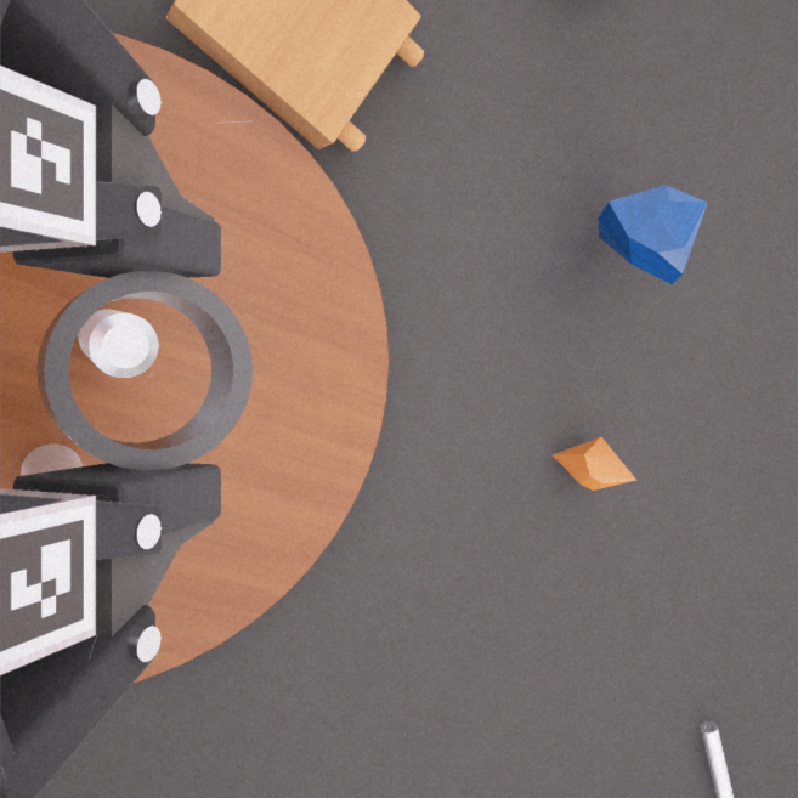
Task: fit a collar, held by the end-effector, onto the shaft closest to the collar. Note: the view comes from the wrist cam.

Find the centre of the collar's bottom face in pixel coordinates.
(138, 370)

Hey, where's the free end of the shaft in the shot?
(125, 346)

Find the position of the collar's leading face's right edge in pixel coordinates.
(229, 366)

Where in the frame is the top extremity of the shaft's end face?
(124, 324)

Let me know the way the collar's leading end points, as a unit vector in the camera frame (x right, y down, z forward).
[-0.52, 0.00, 0.86]

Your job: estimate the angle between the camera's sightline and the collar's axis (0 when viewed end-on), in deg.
11°

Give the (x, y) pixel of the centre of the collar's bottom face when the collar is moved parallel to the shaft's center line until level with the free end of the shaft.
(124, 359)

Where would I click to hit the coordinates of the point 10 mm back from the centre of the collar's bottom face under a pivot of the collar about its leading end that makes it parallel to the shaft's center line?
(147, 376)

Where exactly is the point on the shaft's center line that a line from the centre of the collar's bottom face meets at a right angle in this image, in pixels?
(140, 354)

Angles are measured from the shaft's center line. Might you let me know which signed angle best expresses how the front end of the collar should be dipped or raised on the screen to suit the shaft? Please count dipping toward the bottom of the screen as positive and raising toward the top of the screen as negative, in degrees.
-5°

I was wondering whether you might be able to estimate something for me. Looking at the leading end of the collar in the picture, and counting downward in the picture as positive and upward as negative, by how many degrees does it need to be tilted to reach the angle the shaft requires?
-5°

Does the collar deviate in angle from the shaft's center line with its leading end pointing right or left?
Left

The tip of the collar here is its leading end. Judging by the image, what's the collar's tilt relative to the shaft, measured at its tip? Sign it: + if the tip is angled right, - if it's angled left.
-4°

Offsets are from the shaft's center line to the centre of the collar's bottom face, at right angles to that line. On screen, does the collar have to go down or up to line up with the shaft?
Up

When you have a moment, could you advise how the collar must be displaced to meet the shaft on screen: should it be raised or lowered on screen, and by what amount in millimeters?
Raised, 2.5 mm

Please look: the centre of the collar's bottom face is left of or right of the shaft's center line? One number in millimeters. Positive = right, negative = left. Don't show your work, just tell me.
-0.4
